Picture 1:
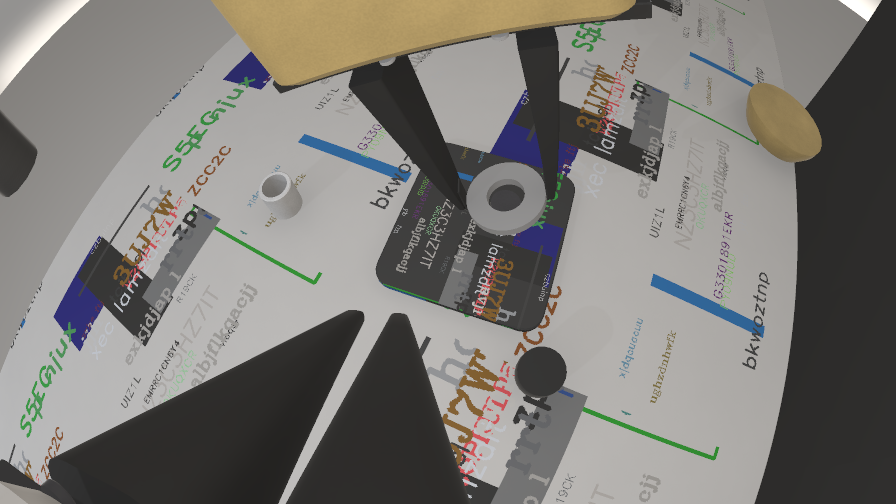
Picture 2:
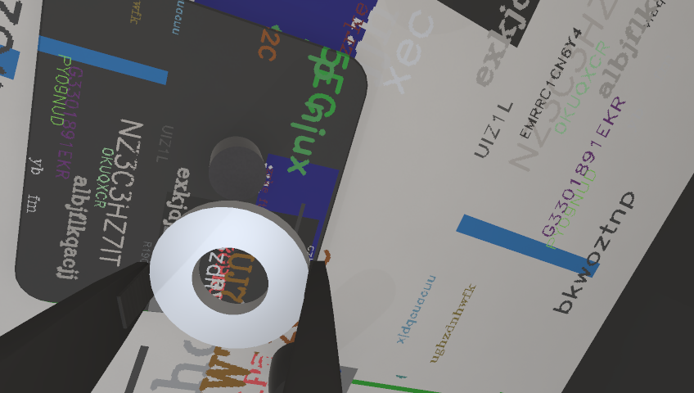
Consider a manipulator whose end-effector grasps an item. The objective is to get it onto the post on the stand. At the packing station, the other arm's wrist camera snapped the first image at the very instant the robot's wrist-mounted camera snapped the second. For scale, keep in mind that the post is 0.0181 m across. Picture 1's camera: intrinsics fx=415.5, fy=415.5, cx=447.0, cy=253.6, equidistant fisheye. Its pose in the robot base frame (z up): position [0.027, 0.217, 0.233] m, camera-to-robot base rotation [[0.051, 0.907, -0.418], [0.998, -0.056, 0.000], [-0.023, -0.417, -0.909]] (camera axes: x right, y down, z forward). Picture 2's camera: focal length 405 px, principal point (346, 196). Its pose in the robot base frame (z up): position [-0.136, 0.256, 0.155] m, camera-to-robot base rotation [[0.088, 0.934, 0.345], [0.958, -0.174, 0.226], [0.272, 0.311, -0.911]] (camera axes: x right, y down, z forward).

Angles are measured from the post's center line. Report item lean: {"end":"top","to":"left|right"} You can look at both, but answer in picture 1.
{"end":"top","to":"left"}

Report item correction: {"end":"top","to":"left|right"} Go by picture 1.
{"end":"top","to":"right"}

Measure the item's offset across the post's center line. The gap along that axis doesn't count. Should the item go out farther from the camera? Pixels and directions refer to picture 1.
Yes

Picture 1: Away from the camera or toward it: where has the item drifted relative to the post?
Toward it
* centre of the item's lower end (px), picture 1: (507, 200)
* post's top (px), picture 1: (506, 202)
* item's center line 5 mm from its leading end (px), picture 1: (505, 194)
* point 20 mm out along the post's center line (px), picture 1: (509, 183)
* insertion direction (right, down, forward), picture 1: [0.02, 0.42, 0.91]
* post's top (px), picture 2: (238, 174)
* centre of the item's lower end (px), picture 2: (235, 272)
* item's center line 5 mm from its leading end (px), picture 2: (230, 281)
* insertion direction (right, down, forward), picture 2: [-0.27, -0.31, 0.91]
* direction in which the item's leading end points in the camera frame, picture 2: [0.00, -0.31, 0.95]
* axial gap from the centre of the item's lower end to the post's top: 3.14 cm
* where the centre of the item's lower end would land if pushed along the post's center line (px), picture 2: (233, 226)
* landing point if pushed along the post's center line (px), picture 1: (501, 229)

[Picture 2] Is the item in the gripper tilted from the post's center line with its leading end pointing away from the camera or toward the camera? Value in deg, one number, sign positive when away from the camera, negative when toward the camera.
0.2

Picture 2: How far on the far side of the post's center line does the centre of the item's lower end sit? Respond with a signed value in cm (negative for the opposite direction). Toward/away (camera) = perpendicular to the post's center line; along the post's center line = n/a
1.81

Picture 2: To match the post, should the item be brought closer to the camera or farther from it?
Closer
